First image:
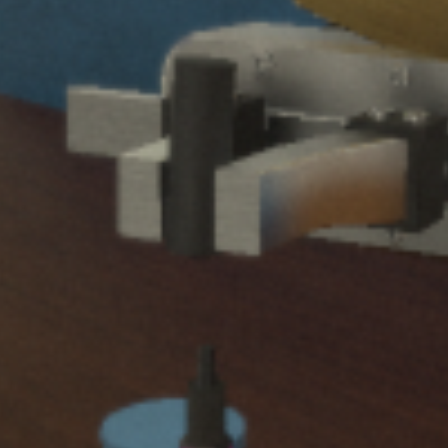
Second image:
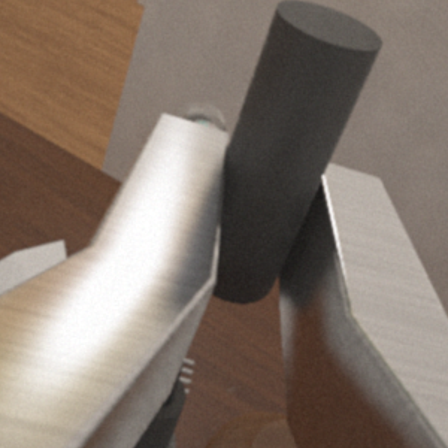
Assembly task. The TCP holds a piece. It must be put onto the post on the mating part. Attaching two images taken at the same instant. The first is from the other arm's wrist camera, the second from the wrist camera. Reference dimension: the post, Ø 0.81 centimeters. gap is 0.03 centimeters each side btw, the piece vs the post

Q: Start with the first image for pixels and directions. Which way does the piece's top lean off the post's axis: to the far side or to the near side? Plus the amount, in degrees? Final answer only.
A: far side, 1°
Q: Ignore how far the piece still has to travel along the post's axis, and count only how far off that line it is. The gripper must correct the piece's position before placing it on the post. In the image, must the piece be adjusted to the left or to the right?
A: To the right
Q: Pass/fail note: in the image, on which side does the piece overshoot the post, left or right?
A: Left
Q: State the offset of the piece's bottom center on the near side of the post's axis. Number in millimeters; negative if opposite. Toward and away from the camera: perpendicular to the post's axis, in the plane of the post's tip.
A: -1.1
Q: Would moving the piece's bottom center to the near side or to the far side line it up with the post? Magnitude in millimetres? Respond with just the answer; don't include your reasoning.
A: near side, 1.1 mm
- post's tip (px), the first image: (207, 346)
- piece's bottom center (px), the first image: (196, 249)
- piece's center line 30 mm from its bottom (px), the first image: (203, 90)
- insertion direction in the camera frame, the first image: [-0.06, 0.97, 0.25]
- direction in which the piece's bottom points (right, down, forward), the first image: [-0.09, 0.97, 0.23]
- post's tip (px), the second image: (175, 359)
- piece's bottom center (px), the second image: (232, 267)
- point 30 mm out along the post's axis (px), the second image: (240, 198)
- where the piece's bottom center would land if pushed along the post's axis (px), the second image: (192, 363)
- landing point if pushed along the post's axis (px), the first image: (195, 345)
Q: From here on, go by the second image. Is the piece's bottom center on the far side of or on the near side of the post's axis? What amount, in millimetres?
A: far side, 0.7 mm
